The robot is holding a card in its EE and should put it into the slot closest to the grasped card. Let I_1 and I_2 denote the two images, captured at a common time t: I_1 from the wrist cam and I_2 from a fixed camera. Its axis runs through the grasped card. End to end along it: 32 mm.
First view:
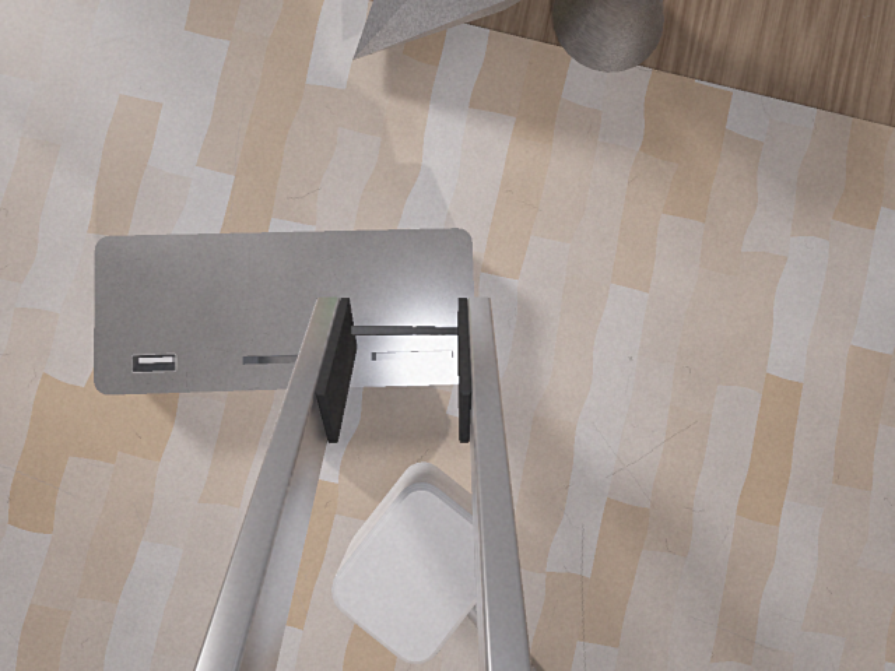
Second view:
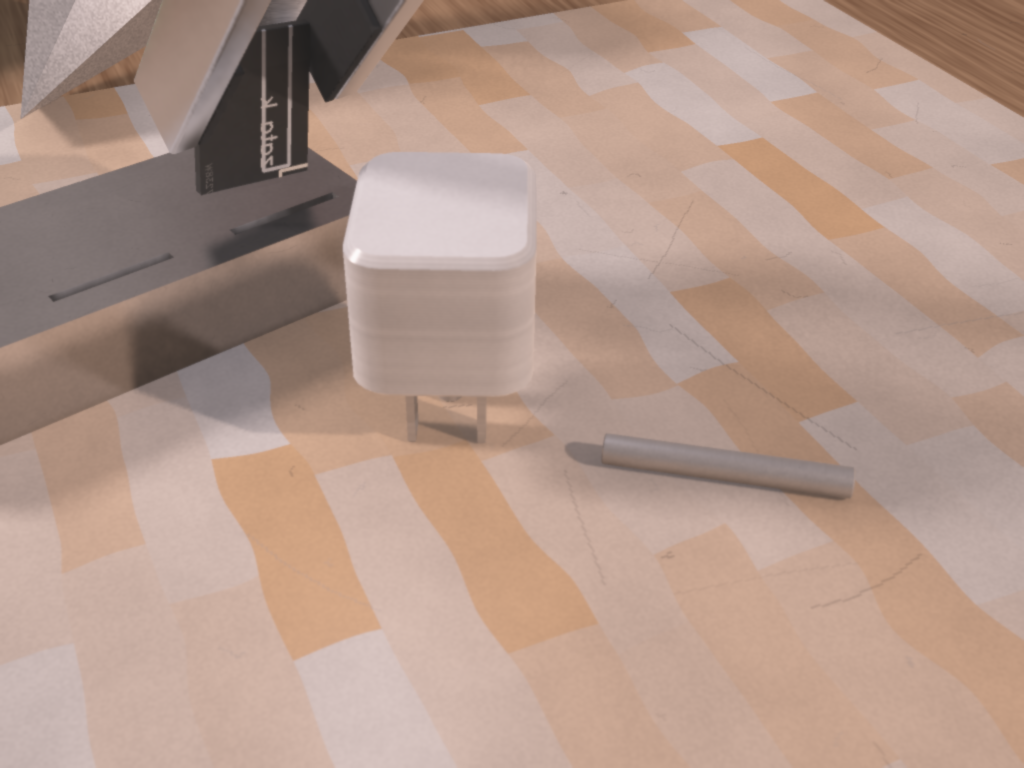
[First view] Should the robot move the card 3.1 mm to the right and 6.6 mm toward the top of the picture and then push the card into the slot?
No. That move goes the wrong way. Tilt the card's rear end 5.4 degrees to the left and 2.9 degrees toward the top of the picture, pivoting on its leading end. Move the card 3.1 mm to the right and 6.6 mm toward the bottom of the picture. Then push it straight in.
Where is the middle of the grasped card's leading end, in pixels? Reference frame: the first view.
(401, 332)
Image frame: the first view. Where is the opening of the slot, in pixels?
(412, 355)
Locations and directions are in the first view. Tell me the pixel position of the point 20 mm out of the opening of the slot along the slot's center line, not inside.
(409, 354)
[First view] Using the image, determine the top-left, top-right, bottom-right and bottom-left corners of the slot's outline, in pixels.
(371, 352), (453, 349), (453, 358), (371, 360)
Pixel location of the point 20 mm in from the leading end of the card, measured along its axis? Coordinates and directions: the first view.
(403, 331)
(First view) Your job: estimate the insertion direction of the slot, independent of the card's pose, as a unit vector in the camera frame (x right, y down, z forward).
[-0.03, 0.05, 1.00]
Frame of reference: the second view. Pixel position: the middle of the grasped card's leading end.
(252, 181)
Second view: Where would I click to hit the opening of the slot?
(285, 212)
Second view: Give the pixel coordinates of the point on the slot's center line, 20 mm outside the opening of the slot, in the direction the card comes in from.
(274, 122)
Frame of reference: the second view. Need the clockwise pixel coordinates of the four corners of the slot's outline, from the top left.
(229, 229), (332, 192), (338, 196), (235, 234)
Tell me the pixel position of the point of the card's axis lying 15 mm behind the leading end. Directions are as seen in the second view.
(252, 112)
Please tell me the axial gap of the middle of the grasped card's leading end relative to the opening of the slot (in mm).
5.4
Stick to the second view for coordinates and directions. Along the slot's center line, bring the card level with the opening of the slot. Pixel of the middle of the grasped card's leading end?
(255, 204)
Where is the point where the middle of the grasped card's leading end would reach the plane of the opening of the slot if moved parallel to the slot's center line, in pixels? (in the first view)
(402, 333)
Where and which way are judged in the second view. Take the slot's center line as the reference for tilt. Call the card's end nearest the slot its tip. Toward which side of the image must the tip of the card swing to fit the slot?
Right
